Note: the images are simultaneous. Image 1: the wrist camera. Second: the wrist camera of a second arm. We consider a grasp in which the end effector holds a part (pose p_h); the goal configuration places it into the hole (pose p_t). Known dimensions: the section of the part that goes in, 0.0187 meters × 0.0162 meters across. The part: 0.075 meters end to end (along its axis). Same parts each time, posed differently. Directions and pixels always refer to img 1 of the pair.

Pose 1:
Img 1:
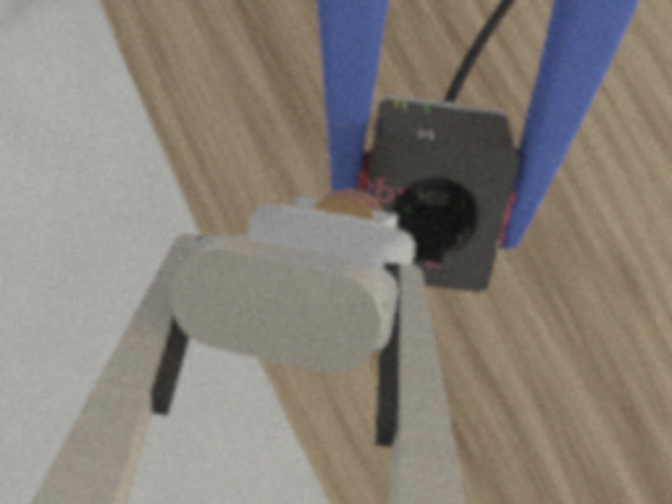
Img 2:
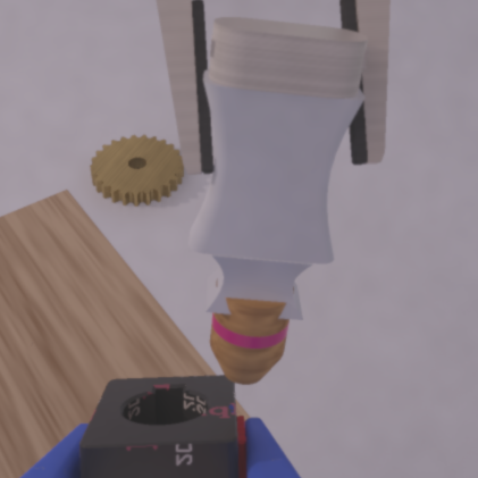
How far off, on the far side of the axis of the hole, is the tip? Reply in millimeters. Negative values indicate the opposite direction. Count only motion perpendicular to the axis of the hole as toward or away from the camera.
-1.7
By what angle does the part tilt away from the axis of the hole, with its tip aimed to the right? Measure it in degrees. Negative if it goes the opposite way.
5
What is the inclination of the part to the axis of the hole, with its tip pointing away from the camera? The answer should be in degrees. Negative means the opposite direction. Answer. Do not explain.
21
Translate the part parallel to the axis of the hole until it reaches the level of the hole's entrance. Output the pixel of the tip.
x=355, y=208
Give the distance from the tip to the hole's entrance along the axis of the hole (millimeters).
7.0

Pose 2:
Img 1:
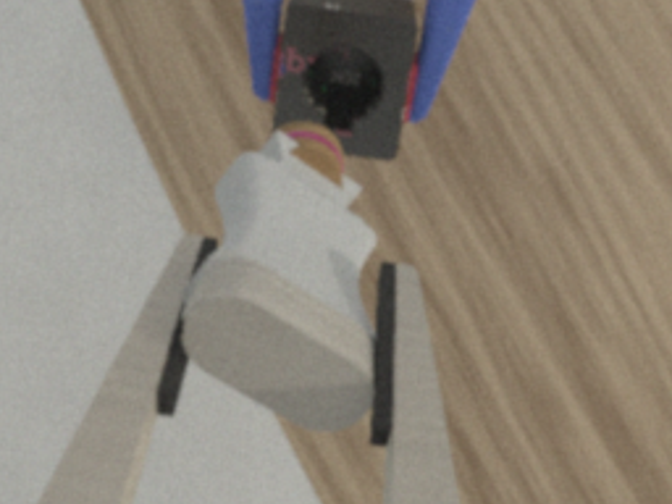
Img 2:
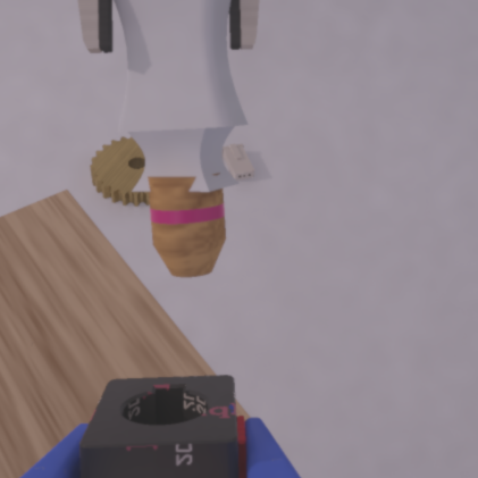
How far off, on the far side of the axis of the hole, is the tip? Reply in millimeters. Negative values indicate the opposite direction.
3.4
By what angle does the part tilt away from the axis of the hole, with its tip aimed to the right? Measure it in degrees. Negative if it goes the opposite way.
-2
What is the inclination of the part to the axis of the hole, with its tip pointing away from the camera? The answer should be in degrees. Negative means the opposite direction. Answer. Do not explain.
2
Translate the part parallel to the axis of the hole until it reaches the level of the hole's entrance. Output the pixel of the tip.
x=313, y=95
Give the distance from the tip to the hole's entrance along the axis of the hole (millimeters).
28.5

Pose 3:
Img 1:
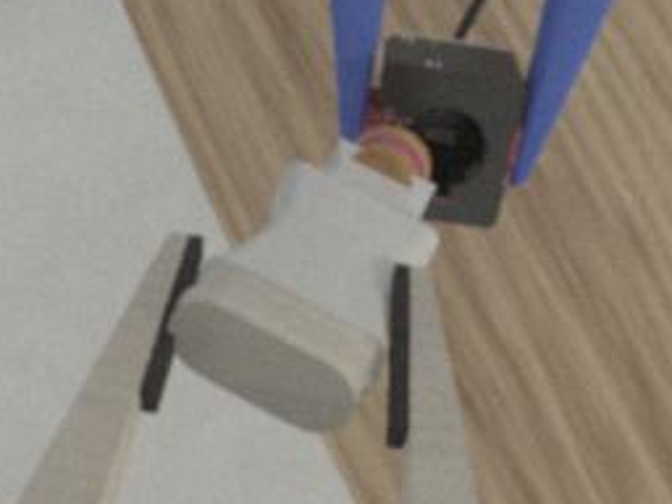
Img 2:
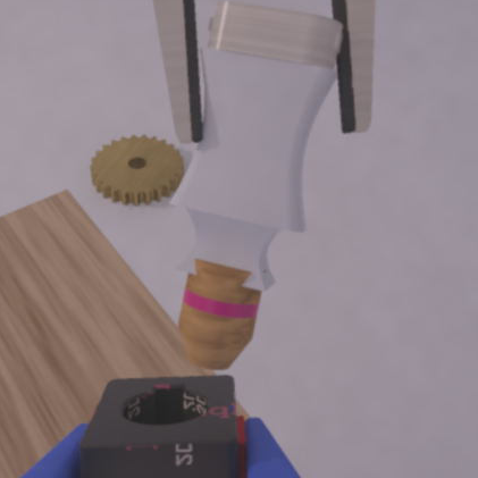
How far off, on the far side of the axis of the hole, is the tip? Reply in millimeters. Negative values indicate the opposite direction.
-4.8
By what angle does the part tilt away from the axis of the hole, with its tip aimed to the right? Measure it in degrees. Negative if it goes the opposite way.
13
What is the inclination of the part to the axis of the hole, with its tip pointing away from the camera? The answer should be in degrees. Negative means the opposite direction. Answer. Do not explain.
2
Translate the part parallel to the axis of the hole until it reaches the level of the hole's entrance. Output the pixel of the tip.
x=399, y=129
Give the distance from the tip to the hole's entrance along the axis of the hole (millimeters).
10.3

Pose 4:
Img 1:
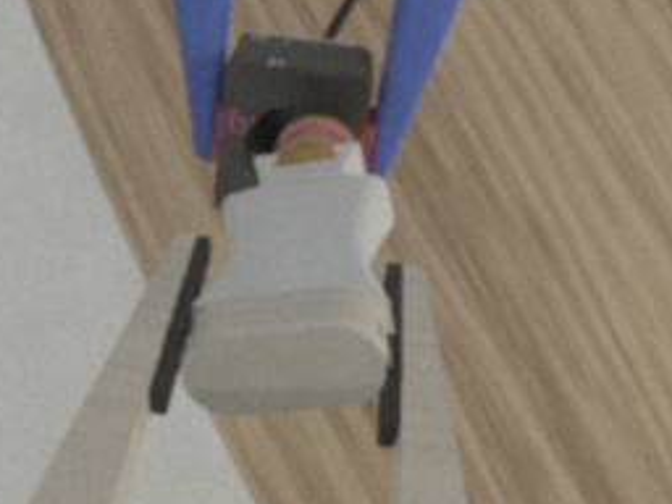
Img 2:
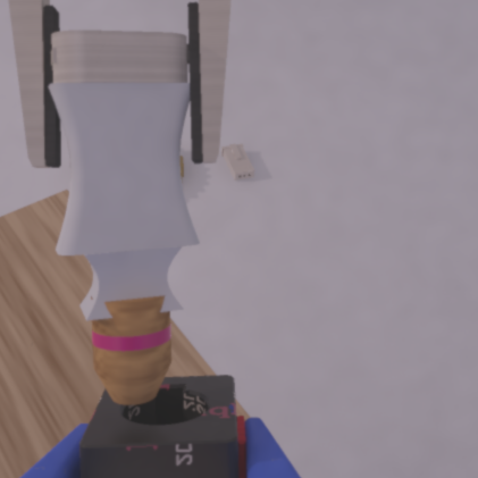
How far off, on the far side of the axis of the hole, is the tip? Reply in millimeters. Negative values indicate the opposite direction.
-5.6
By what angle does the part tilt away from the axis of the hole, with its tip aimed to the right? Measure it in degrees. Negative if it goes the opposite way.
0
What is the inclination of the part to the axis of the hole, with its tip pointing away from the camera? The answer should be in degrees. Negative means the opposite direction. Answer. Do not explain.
0
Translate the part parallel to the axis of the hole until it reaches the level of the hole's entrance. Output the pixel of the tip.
x=320, y=130
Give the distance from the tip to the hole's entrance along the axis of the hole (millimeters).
4.4

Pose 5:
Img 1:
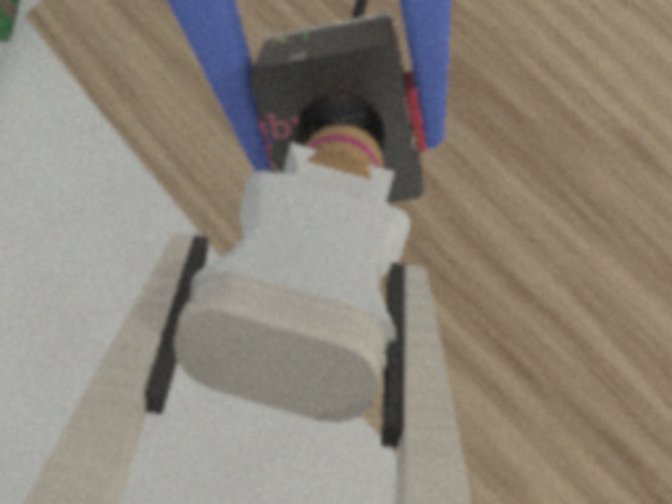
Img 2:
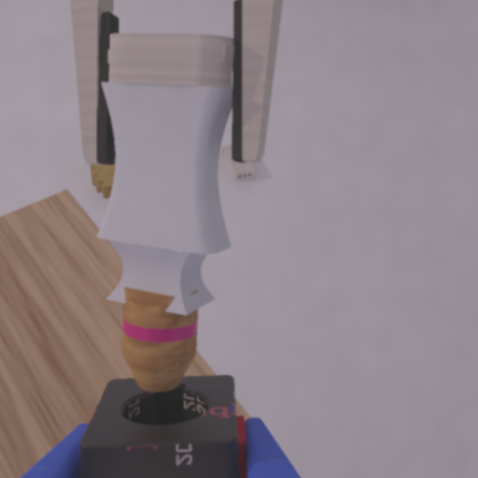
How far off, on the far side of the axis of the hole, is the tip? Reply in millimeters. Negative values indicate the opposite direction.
0.8
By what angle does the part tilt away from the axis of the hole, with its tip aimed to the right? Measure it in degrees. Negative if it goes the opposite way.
5
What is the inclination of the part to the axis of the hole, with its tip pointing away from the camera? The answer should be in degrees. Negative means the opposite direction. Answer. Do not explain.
2
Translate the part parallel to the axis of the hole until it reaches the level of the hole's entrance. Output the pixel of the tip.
x=347, y=140
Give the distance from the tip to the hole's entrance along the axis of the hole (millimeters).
4.7
